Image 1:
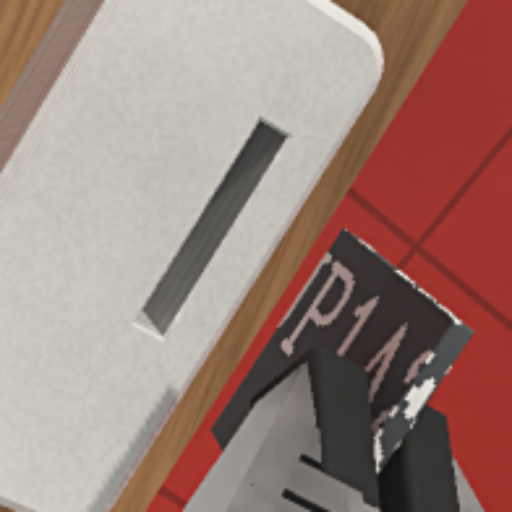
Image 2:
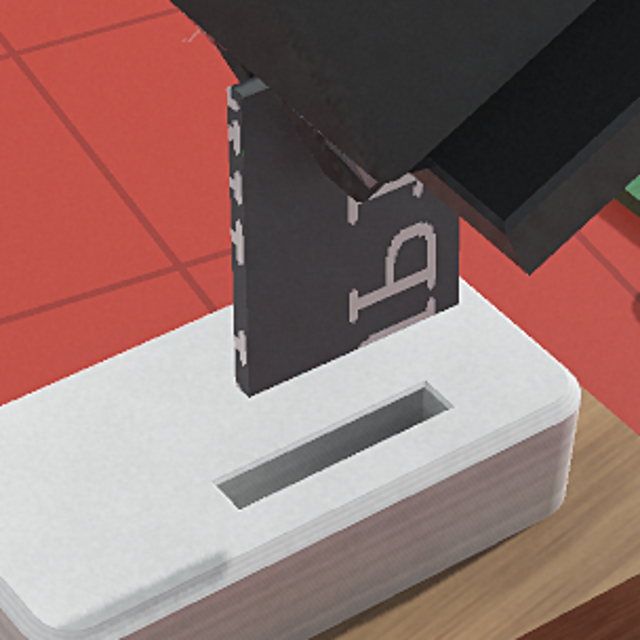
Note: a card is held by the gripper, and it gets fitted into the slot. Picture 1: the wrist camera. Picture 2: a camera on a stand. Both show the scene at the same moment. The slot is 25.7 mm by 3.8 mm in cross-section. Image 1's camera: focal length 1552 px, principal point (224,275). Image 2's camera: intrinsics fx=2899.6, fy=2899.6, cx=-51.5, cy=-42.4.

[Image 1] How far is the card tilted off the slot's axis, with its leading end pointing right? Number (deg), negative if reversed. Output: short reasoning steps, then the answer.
Leading end at (284,334)
30 mm back along its center line: (373,442)
If it were straight, that would be at (409,461)
The difference has a component of 36.2 px left
At about 11.54 px/mm, that's 36.2 / 11.54 = 3.1 mm
Its back end leans asin(3.1 / 30) = 6° that way, so its leading end points right
=> +6

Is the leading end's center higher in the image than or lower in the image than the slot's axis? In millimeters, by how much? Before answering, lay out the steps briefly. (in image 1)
Leading end at (284,334), slot at (211,230)
Gap along the axis ≈ 18.0 mm
Pushed straight in, it lands at (228,277)
Its miss has a component of 48.0 px down in the image
Scale that way ≈ 8.73 px/mm
Offset = 48.0 / 8.73 = 5.5 mm
=> 5.5 mm lower

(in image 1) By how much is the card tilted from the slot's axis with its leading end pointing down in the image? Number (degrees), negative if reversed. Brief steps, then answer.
Leading end at (284,334)
30 mm back along its center line: (373,442)
If it were straight, that would be at (409,461)
The difference has a component of 22.3 px up in the image
At about 11.2 px/mm, that's 22.3 / 11.2 = 2.0 mm
Its back end leans asin(2.0 / 30) = 4° that way, so its leading end points down in the image
=> +4

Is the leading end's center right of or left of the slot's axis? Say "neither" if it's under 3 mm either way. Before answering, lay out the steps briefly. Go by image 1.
Leading end at (284,334), slot at (211,230)
Gap along the axis ≈ 18.0 mm
Pushed straight in, it lands at (228,277)
Its miss has a component of 16.4 px right
Scale that way ≈ 8.86 px/mm
Offset = 16.4 / 8.86 = 1.9 mm
=> neither

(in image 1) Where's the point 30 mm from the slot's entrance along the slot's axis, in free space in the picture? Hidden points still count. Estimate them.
(310,325)

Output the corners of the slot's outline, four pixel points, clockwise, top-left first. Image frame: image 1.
(261,120), (288,137), (163,338), (135,323)

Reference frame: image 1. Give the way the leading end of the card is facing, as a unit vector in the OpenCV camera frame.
[-0.20, -0.26, 0.95]

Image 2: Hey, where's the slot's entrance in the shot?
(334,443)

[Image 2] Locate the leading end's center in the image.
(348,346)

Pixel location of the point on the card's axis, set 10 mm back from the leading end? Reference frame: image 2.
(348,256)

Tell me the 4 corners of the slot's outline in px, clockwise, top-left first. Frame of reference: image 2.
(215,482), (424,383), (449,406), (239,507)

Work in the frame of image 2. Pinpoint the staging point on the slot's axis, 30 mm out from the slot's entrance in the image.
(358,204)

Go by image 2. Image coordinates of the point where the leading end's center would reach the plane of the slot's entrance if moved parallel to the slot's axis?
(334,486)
